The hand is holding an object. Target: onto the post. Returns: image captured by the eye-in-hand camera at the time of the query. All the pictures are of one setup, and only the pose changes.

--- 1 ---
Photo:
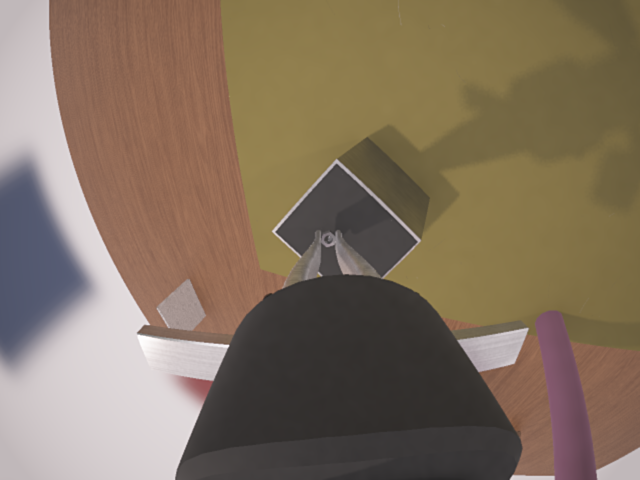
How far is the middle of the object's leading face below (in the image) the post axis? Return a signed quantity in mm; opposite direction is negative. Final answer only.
-2.0

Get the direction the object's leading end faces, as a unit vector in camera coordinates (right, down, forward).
[-0.05, -0.31, 0.95]

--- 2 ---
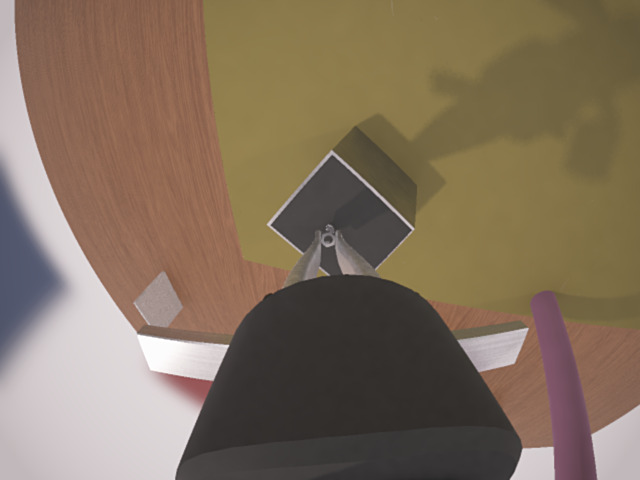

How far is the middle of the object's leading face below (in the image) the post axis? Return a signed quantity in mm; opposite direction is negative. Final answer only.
+3.5

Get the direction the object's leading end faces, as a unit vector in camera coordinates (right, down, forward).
[0.01, -0.31, 0.95]

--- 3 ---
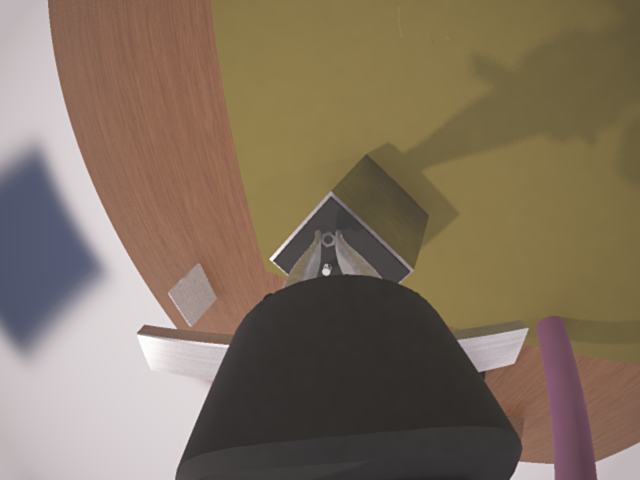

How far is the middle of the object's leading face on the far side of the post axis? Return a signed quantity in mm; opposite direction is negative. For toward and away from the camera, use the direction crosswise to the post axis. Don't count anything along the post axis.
-26.4

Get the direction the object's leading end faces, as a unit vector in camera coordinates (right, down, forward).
[0.00, -0.28, 0.96]

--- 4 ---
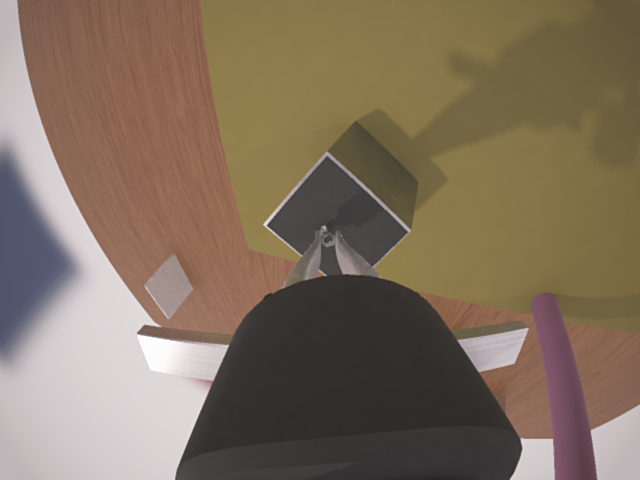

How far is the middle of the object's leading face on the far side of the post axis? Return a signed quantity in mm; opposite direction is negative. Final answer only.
+1.2

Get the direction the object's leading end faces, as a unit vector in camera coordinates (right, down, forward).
[0.00, -0.28, 0.96]

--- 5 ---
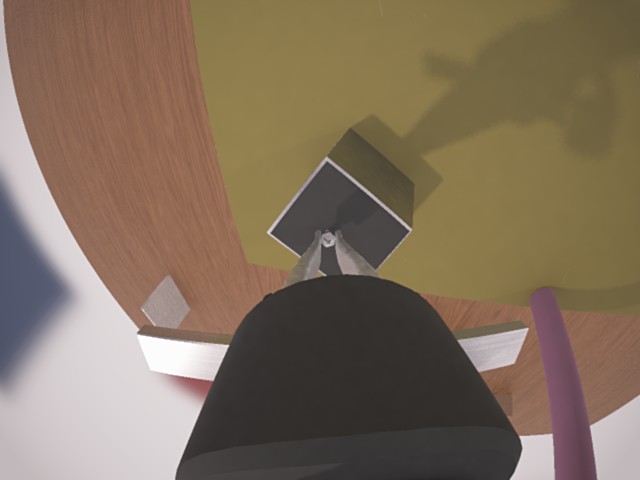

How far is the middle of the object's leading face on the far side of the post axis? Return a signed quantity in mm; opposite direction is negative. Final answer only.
-1.7

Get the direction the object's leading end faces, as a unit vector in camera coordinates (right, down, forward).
[0.05, -0.32, 0.95]

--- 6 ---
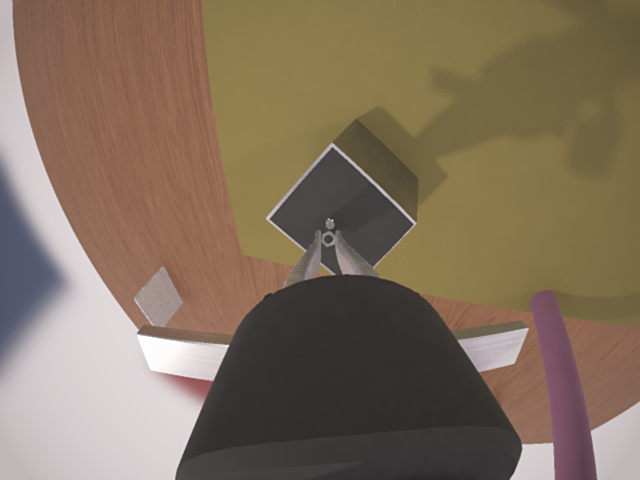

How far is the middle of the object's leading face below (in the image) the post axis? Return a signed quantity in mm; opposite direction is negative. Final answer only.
+8.7

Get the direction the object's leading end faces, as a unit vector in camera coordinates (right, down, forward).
[-0.06, -0.19, 0.98]

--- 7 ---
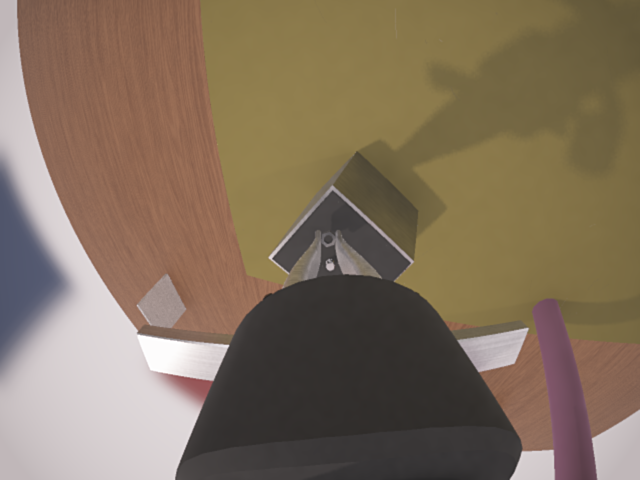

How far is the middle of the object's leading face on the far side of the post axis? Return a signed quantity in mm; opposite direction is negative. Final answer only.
-22.6

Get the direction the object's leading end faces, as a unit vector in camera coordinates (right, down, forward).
[0.01, -0.26, 0.96]

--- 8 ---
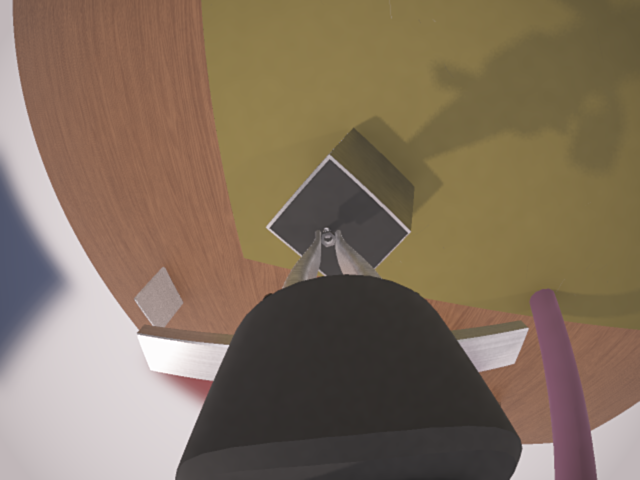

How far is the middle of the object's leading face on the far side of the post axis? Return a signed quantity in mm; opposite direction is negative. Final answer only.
0.0

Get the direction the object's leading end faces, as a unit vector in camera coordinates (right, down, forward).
[0.00, -0.28, 0.96]
